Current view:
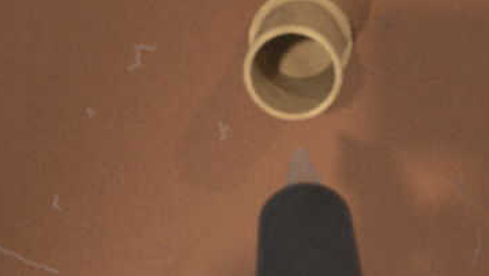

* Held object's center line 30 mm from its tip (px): x=306, y=241
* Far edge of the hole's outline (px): x=285, y=113
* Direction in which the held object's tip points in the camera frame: [-0.07, -0.39, 0.92]
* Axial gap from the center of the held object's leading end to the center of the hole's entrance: 13.7 mm
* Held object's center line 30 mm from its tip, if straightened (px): x=287, y=235
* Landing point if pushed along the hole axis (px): x=304, y=125
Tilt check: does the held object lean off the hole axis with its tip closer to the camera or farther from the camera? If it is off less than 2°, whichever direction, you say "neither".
neither
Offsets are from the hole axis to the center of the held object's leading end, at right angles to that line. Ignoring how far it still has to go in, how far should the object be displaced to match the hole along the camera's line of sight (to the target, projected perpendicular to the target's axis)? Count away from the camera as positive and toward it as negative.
-10.1 mm
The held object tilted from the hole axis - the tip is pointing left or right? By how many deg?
Left, 5°
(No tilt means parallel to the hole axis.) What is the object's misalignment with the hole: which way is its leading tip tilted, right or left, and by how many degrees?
Left, 5 degrees
